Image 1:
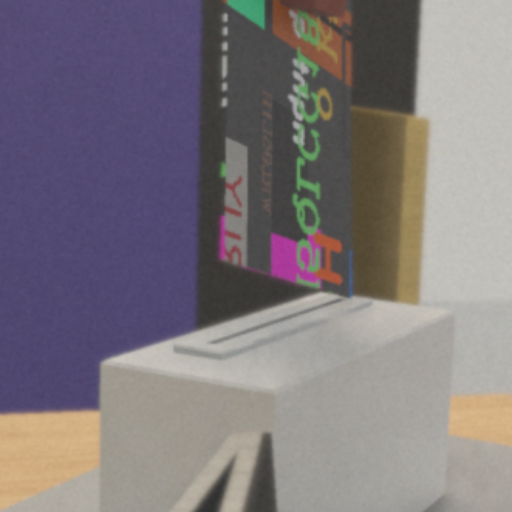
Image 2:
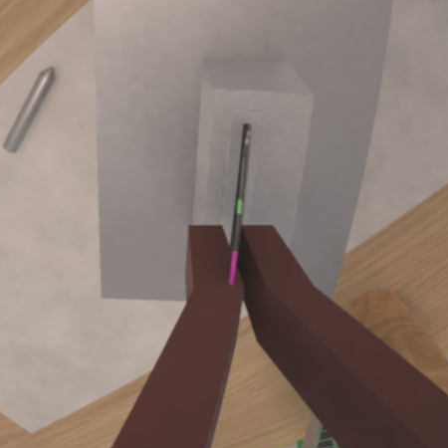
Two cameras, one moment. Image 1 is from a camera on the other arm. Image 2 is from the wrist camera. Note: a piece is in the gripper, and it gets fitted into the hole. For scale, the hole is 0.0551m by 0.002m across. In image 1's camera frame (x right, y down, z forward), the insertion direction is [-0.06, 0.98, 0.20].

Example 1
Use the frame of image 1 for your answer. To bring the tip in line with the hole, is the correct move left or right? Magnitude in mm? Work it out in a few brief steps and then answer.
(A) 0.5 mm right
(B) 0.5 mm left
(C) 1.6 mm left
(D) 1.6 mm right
Tip at [292, 281], hole at [284, 318]
Gap along the axis ≈ 7.7 mm
Pushed straight in, it lands at [291, 317]
Its miss has a component of 7.6 px right
Scale that way ≈ 4.85 px/mm
Offset = 7.6 / 4.85 = 1.6 mm
Answer: C
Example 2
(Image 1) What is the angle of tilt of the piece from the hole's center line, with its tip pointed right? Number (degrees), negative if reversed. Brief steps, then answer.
Tip at [292, 281]
50 mm back along its center line: [293, 49]
If it were straight, that would be at [301, 33]
The difference has a component of 7.3 px left
At about 4.91 px/mm, that's 7.3 / 4.91 = 1.5 mm
Its back end leans asin(1.5 / 50) = 2° that way, so its tip points right
Answer: +2
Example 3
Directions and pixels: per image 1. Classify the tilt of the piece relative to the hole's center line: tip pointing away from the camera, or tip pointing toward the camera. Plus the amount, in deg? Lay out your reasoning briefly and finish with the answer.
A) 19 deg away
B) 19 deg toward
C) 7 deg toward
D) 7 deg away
If it were straight, the piece would be seen about 80° from end-on
It's seen about 99° from end-on
Its back end leans 99 - 80 = 19° away from the camera, so its tip points toward the camera
Answer: B
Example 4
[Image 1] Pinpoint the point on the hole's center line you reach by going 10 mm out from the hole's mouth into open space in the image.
[285, 271]
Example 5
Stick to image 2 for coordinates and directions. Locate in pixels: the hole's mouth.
[238, 194]
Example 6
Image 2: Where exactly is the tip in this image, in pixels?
[244, 200]
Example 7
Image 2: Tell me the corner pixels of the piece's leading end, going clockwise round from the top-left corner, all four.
[249, 127], [251, 127], [237, 269], [235, 269]
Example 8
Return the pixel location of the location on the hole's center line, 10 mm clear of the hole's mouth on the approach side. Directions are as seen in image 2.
[242, 208]
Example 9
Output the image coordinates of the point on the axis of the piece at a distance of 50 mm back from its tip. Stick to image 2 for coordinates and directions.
[238, 240]
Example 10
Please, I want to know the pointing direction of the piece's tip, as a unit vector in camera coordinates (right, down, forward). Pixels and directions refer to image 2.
[0.25, -0.24, 0.94]
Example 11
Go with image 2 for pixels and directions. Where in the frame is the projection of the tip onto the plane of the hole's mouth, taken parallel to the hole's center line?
[241, 190]
